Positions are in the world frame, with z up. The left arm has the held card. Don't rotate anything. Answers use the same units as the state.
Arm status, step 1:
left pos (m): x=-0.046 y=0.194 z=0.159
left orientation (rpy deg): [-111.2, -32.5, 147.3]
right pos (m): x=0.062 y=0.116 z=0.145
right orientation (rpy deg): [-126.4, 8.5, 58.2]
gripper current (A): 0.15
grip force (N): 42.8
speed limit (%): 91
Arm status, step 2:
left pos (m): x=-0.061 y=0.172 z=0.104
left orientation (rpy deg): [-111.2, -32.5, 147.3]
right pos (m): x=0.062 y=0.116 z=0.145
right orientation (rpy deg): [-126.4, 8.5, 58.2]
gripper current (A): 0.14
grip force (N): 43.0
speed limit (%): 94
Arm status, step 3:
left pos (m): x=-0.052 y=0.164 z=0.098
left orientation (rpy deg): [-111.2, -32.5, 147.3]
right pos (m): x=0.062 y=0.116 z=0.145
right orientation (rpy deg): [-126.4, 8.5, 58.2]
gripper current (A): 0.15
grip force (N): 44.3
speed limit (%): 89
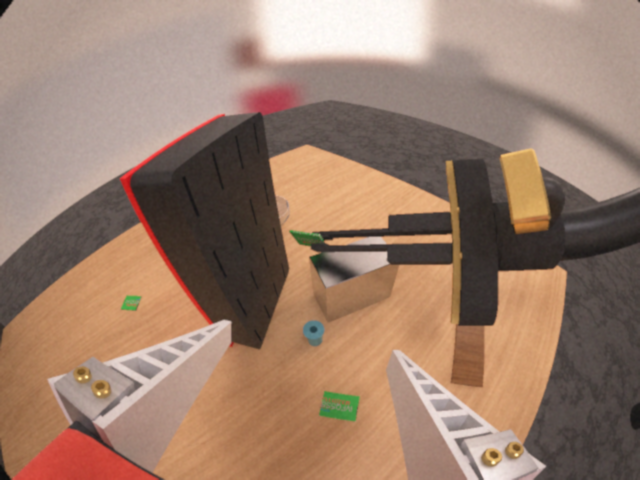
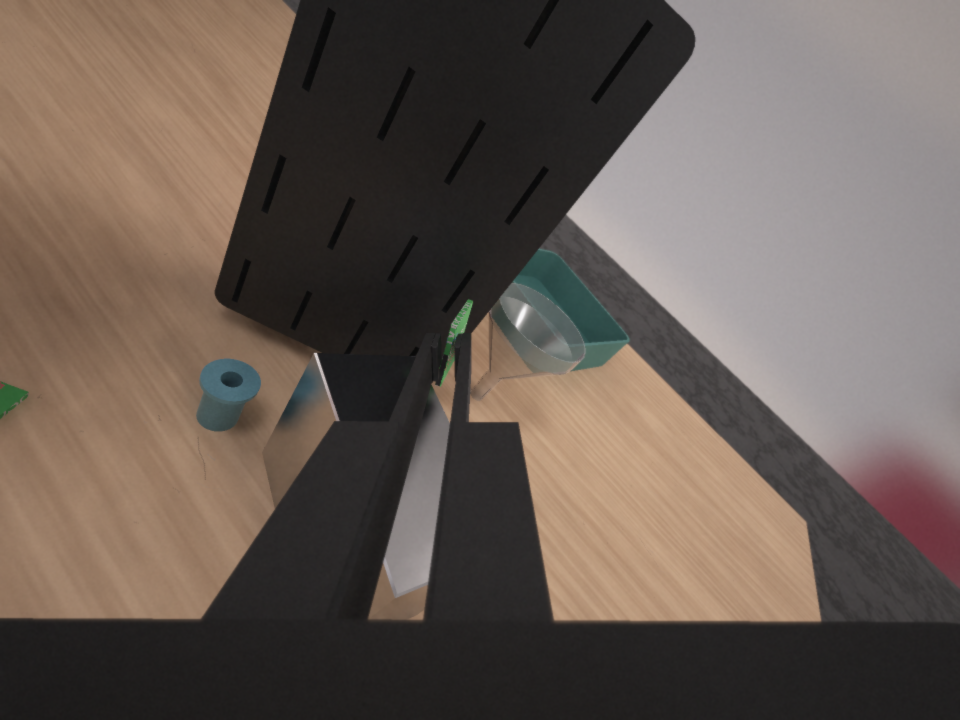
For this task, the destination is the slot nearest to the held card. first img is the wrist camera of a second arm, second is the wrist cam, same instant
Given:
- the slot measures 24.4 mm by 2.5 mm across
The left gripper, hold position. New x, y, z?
x=-0.052 y=0.164 z=0.098

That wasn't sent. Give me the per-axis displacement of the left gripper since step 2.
x=0.009 y=-0.008 z=-0.006

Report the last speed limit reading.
89%
